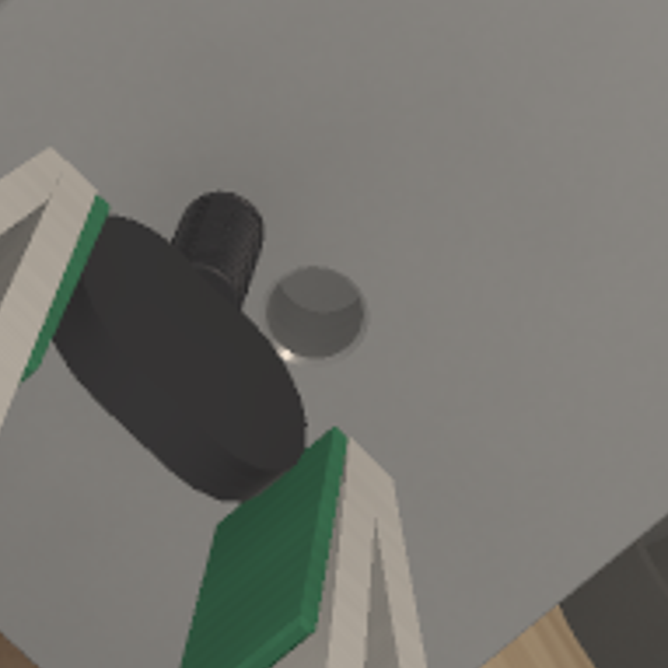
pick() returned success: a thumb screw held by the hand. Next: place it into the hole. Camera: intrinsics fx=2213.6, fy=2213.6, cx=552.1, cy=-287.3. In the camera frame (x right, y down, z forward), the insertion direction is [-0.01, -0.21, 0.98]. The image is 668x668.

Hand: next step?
Swing the thumb screw's rear end 3 degrees toward the viewer, pivoting on its leading end. Shift the thumb screw 7.6 mm to the right and 5.5 mm away from the viewer. Then guide it straight in.
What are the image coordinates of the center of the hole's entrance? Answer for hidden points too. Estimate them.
(314, 317)
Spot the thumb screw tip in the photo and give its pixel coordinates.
(223, 228)
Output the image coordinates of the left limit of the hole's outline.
(266, 305)
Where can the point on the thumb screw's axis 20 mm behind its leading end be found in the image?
(164, 384)
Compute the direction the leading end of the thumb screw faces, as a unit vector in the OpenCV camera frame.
[0.03, -0.25, 0.97]
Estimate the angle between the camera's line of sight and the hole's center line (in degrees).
28 degrees
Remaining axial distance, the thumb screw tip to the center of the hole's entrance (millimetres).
1.1 mm
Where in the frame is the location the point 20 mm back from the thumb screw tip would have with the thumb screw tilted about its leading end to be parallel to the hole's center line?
(178, 373)
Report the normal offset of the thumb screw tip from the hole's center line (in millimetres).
9.4 mm
